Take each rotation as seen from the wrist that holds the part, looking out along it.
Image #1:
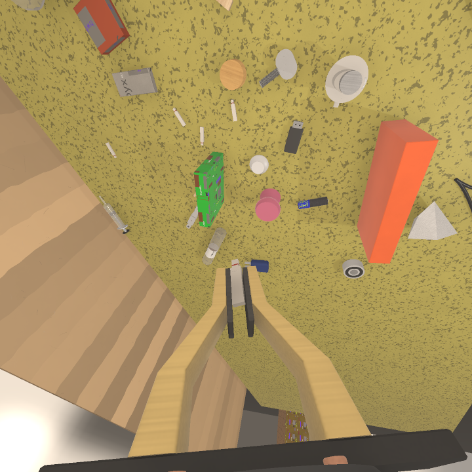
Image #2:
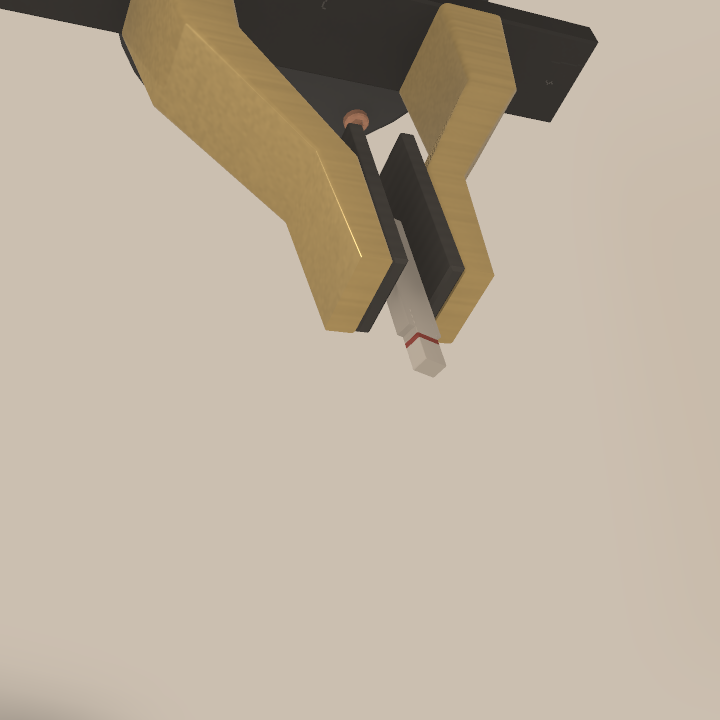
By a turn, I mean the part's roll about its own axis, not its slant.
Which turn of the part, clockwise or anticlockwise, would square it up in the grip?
clockwise
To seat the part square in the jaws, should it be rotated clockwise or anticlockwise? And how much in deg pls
clockwise, 18°
